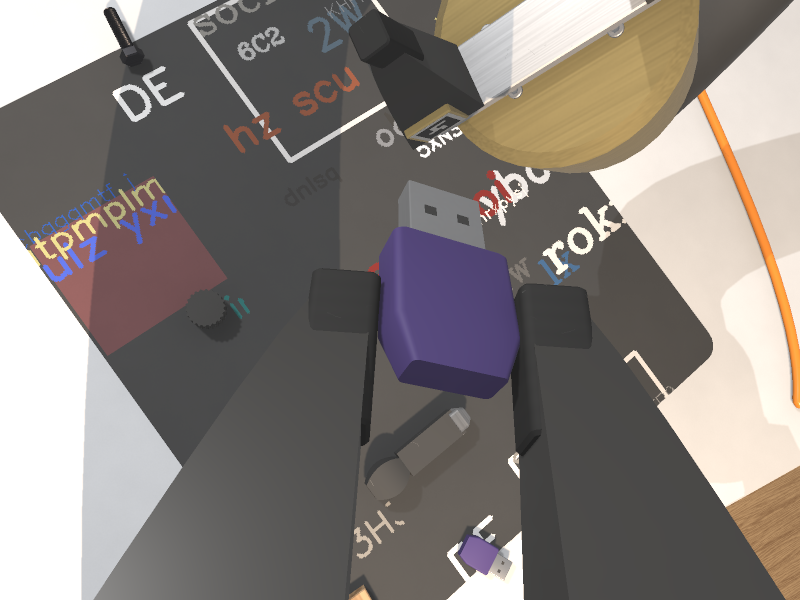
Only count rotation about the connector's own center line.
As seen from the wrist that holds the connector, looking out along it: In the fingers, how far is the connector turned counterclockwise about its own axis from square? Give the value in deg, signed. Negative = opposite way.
-18.3
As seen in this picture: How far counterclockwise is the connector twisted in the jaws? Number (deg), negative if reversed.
-18.3
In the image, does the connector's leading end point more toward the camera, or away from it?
Away
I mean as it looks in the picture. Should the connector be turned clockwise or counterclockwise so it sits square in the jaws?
Counterclockwise
